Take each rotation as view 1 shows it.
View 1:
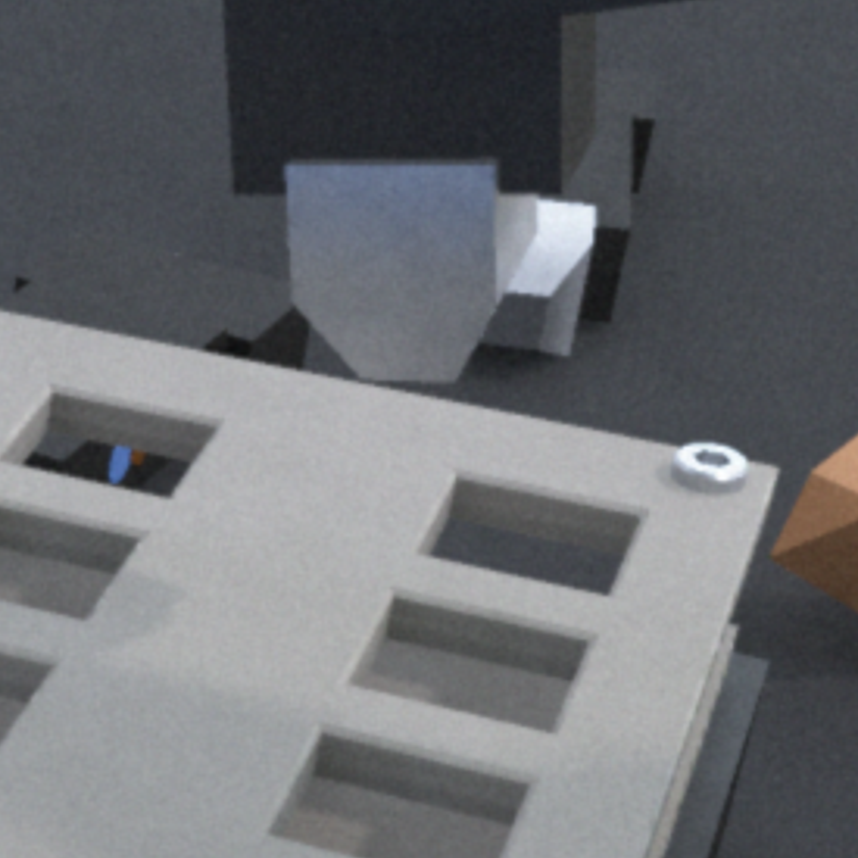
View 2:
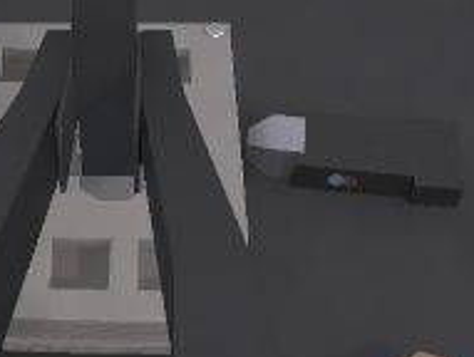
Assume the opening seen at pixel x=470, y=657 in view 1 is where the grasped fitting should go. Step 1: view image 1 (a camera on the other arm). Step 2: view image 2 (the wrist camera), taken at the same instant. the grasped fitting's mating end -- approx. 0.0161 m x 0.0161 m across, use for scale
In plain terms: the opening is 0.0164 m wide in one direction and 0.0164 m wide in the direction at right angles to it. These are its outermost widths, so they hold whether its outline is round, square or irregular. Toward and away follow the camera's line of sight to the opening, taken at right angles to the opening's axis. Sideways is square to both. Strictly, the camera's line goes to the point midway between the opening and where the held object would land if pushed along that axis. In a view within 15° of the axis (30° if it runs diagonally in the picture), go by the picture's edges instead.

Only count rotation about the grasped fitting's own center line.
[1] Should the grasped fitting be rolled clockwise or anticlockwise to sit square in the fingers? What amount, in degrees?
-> 0 deg
